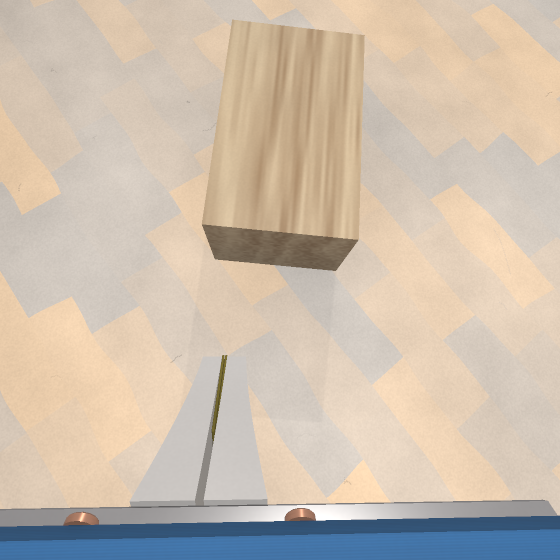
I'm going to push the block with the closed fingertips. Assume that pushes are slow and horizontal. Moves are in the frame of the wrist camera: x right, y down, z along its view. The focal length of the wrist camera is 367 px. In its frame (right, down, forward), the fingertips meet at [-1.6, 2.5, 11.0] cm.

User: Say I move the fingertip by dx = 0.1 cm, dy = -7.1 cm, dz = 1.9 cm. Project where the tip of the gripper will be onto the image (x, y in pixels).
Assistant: [236, 149]

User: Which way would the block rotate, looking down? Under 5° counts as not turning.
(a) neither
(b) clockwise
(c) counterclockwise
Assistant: b

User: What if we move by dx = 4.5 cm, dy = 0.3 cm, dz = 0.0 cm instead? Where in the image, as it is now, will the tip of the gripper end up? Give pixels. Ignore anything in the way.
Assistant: [375, 373]
